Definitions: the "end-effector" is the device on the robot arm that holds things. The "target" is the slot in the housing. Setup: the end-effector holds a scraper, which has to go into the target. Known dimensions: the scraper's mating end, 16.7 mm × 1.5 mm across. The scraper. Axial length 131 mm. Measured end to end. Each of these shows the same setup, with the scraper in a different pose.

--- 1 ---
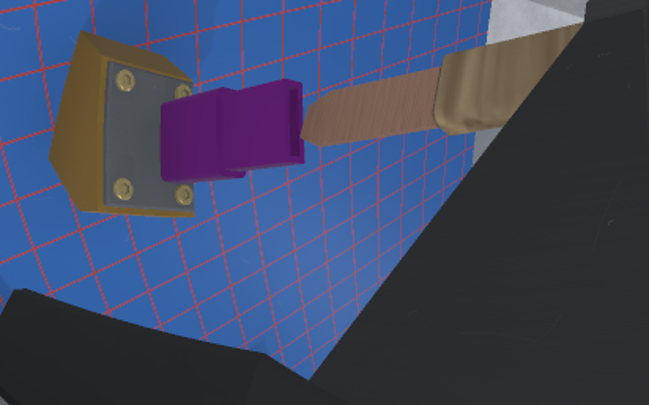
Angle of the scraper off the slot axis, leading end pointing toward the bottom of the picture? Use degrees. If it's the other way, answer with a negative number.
0

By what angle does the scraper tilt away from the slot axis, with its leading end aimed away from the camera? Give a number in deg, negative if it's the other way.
0

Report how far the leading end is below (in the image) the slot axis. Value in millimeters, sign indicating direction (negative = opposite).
0.8

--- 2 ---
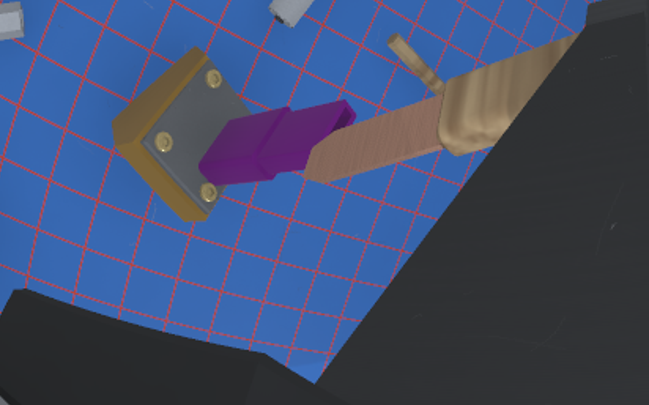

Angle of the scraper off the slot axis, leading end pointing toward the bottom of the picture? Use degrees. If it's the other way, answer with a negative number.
6

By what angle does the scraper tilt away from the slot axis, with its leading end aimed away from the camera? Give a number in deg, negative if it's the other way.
-5

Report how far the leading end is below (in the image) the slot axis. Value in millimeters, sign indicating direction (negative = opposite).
7.3

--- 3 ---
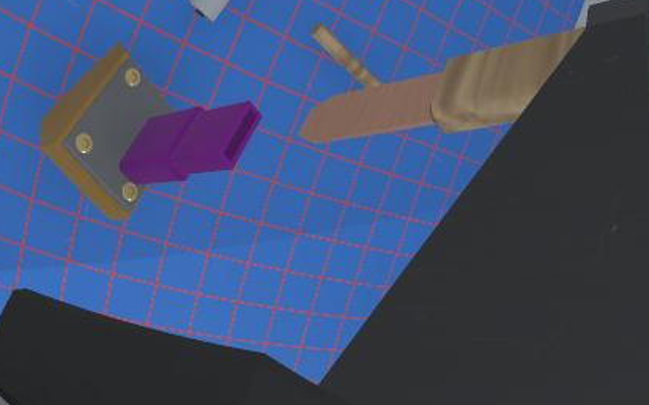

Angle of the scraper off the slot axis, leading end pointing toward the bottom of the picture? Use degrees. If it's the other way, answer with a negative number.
0

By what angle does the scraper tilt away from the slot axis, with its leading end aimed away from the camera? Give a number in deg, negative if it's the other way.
0

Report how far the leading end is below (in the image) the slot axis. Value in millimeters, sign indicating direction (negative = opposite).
0.0

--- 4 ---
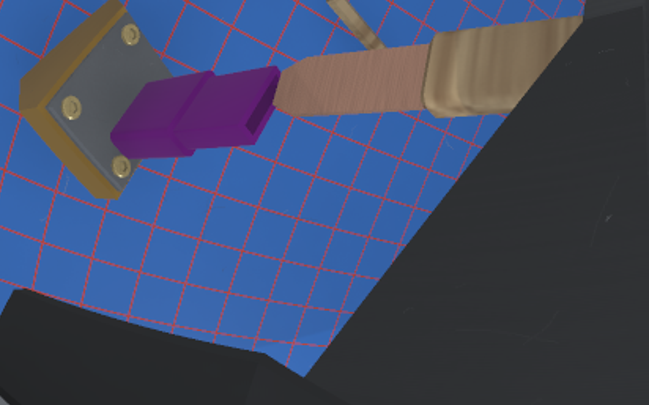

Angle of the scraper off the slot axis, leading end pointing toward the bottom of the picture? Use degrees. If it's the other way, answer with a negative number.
-3

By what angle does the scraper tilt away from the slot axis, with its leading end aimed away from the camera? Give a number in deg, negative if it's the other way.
-3

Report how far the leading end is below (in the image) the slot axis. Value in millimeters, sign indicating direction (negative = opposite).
-3.5

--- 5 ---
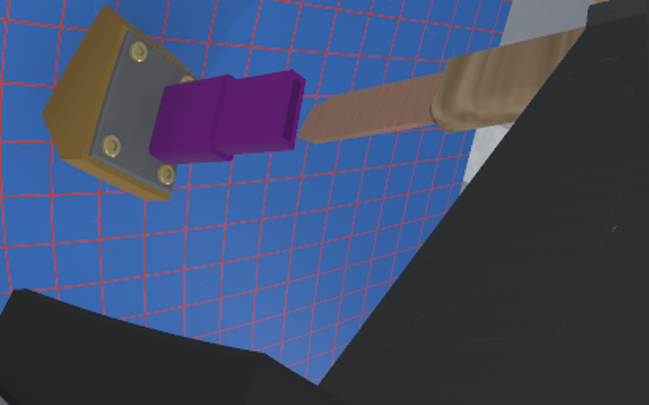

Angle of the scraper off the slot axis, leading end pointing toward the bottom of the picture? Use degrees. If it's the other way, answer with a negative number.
3

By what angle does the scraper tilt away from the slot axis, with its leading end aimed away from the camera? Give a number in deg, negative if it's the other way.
4

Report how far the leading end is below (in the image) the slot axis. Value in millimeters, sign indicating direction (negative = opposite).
4.1

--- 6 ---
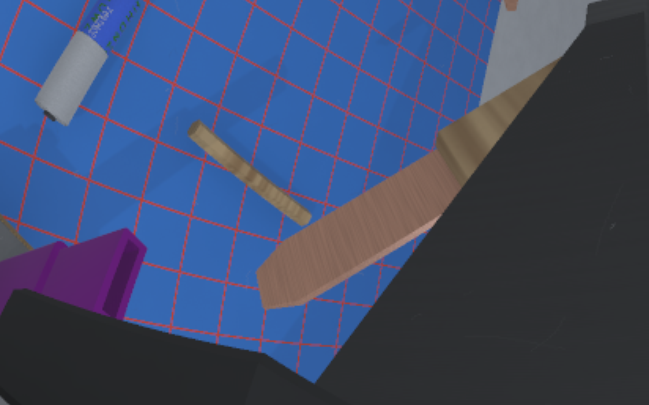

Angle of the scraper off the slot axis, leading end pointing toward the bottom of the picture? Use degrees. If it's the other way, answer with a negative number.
13

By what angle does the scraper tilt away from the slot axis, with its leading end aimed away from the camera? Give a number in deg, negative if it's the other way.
-17

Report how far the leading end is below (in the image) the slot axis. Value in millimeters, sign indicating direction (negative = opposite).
9.0

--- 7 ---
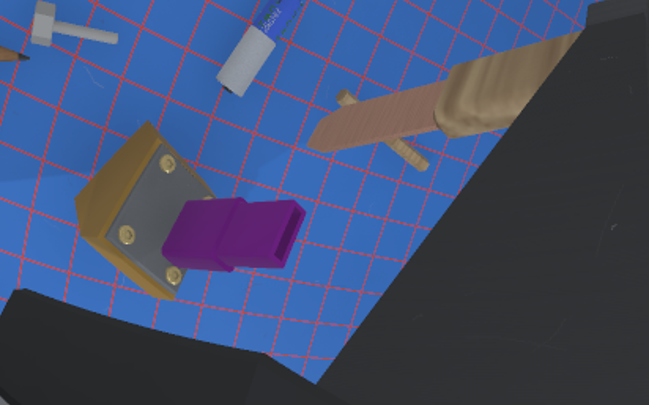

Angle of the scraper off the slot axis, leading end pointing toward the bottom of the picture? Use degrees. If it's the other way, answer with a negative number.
2

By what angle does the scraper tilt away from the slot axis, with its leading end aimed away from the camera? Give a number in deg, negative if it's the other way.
2

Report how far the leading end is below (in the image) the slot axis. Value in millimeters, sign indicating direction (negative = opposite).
-28.6

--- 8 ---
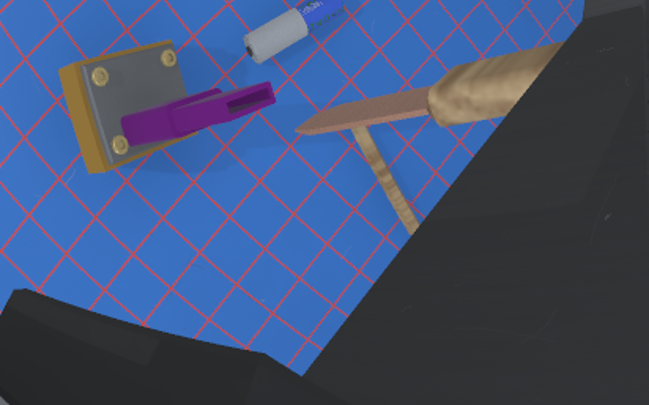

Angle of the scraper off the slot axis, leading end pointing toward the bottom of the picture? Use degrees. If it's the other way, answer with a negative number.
0

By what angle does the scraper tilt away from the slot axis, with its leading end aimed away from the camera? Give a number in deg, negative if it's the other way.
0

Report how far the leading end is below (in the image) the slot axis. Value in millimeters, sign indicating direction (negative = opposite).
9.4
